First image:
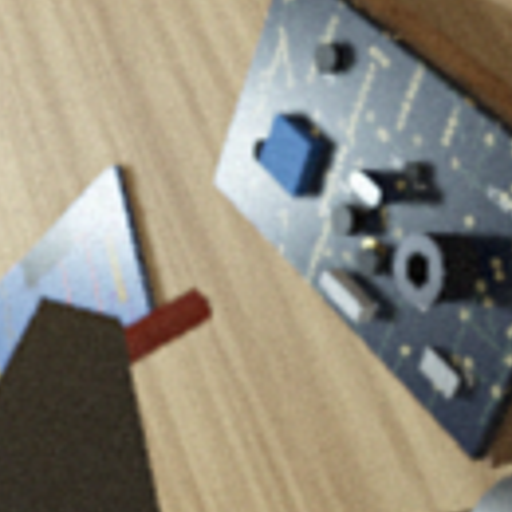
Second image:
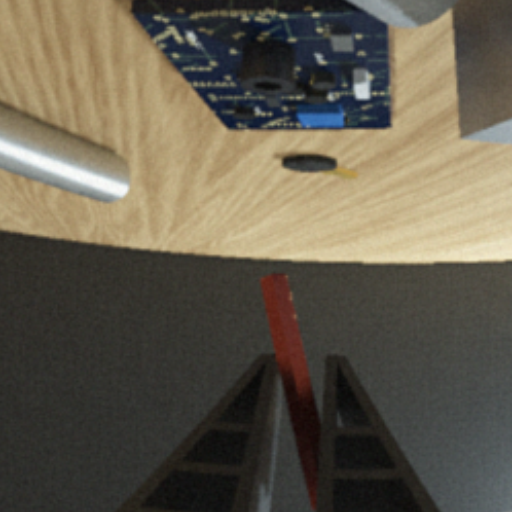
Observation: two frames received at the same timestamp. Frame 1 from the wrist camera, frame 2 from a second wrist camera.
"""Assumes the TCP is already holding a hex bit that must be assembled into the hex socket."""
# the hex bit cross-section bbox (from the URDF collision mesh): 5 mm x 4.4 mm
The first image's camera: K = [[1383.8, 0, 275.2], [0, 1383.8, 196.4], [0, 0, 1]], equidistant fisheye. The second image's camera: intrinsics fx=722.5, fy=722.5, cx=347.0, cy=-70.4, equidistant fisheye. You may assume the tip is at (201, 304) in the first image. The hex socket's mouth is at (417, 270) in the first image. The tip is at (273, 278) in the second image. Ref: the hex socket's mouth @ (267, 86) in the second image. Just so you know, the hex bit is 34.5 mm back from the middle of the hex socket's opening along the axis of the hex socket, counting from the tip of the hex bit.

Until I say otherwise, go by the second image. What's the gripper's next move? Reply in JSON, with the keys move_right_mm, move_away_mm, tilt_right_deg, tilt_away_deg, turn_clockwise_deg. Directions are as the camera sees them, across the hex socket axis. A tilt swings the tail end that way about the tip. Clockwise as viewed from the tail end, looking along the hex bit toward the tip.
{"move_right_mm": -2.1, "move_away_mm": 0.9, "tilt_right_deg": -12, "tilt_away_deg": 17, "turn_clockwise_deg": -4}

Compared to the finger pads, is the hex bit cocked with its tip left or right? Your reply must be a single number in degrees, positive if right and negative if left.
-13.6
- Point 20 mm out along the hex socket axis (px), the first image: (299, 279)
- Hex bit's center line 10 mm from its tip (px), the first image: (139, 339)
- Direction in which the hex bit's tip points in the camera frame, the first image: [0.71, -0.37, 0.60]
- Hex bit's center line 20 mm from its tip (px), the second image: (298, 390)
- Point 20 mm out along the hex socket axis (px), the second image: (263, 195)
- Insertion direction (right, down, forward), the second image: [0.00, -0.86, 0.51]
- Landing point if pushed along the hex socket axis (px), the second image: (279, 85)
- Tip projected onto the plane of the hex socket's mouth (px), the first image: (414, 285)

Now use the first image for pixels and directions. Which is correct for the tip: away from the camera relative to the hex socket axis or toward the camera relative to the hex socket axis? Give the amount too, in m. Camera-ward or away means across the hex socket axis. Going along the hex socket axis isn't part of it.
Away, 0.0009 m
